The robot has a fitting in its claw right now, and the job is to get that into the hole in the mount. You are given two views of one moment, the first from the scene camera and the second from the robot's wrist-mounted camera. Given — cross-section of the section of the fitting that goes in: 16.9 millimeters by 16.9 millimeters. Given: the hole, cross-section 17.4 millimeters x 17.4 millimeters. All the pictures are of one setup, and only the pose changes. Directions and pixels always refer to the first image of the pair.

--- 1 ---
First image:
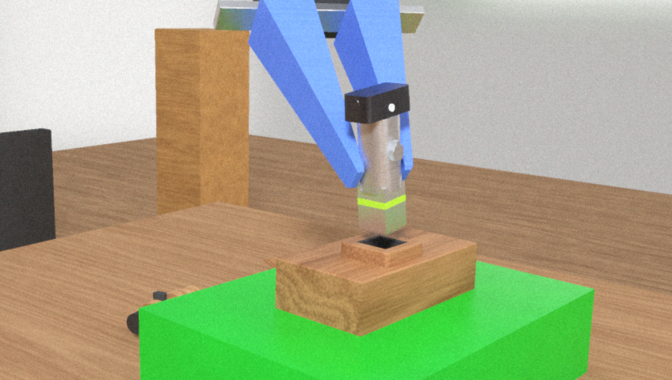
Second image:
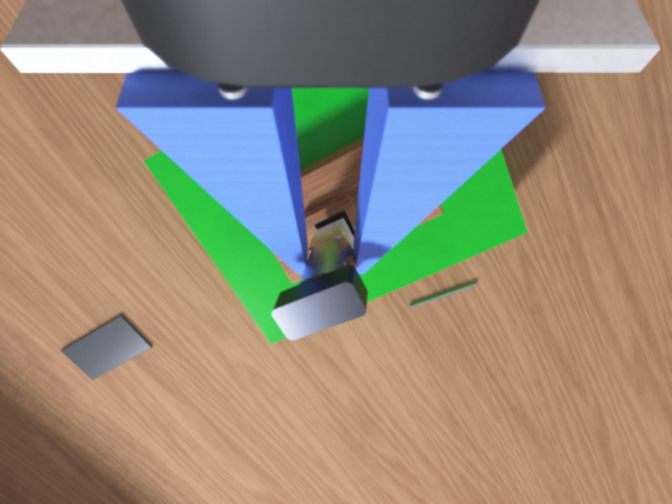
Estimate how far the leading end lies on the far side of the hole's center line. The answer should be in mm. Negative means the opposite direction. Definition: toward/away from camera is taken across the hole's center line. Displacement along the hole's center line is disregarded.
-0.2
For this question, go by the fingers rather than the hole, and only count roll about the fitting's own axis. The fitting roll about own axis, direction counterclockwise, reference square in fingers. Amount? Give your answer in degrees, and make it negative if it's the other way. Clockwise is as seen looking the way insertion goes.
27
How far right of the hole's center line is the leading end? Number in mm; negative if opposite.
0.1

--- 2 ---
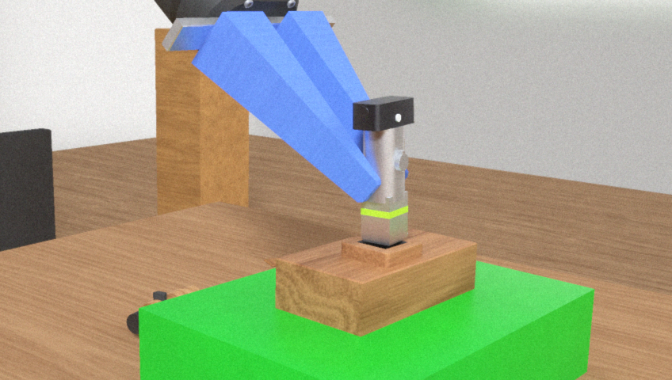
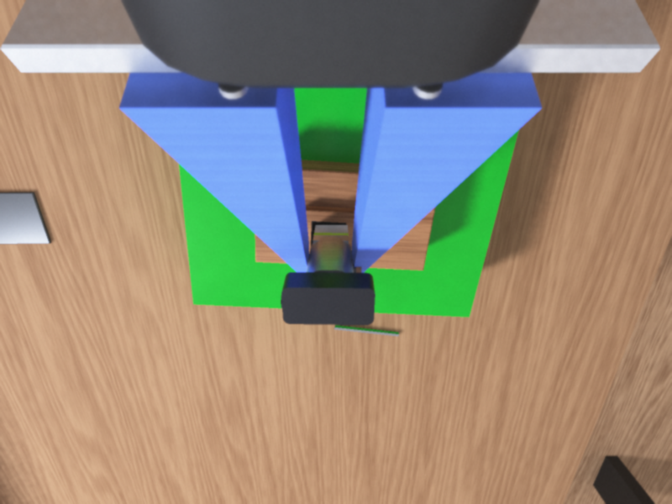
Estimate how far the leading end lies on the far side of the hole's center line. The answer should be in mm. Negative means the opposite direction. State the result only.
1.6
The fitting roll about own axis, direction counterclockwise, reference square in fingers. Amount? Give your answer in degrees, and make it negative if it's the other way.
0
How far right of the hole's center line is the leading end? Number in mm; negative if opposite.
1.3

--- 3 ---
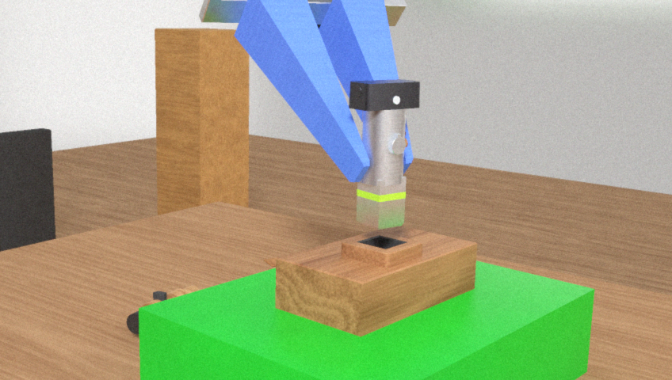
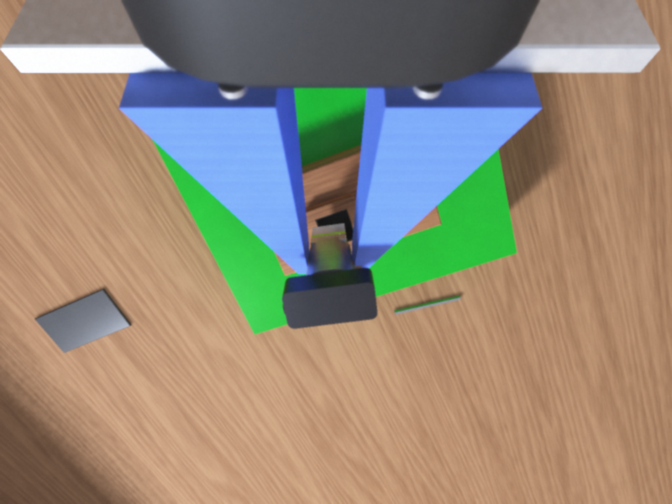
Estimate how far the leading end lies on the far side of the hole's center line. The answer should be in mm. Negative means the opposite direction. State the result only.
-3.6
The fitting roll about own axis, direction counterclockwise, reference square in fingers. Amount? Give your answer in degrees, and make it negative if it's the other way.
8
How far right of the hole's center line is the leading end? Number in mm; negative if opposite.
-1.4

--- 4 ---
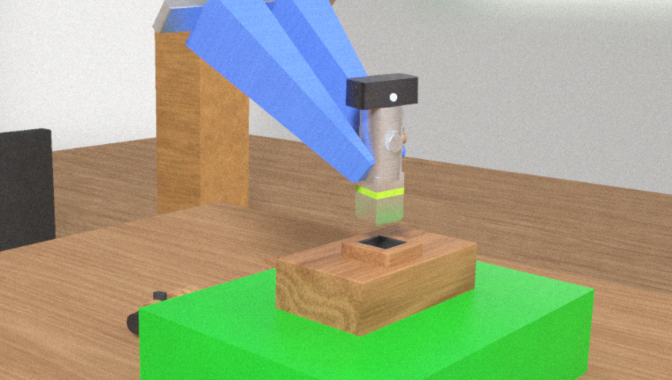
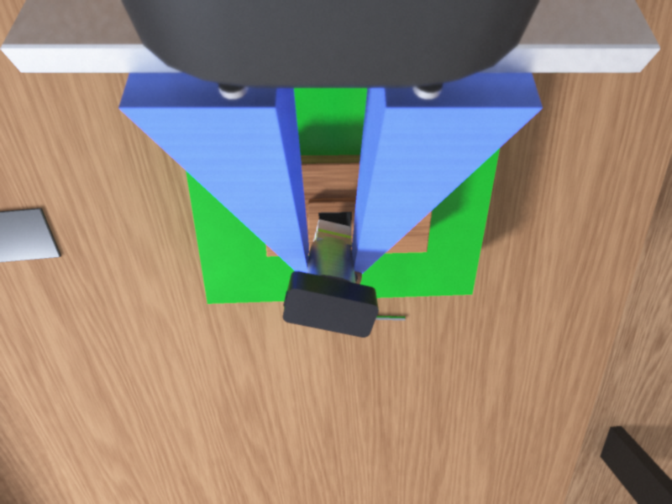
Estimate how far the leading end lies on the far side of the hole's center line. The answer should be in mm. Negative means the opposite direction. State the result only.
-2.7
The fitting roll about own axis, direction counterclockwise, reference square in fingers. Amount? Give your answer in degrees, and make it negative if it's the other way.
-14
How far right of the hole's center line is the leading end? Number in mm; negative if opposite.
-2.2

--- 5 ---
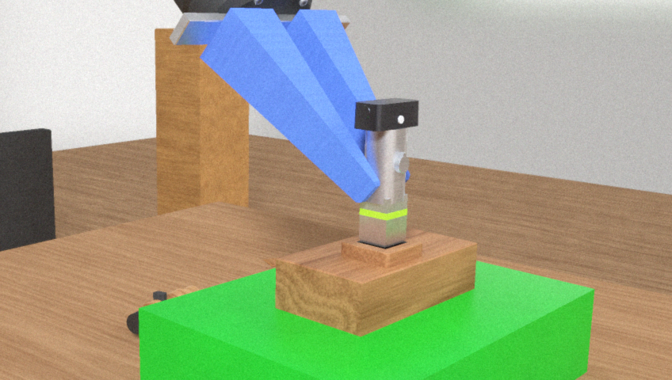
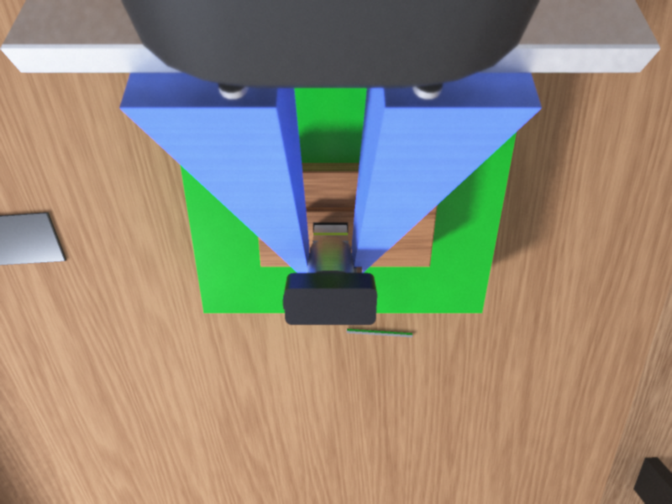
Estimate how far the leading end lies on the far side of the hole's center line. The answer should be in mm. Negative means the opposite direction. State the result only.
0.0
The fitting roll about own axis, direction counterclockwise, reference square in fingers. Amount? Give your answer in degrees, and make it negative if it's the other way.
0
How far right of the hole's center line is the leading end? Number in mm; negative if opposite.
0.0
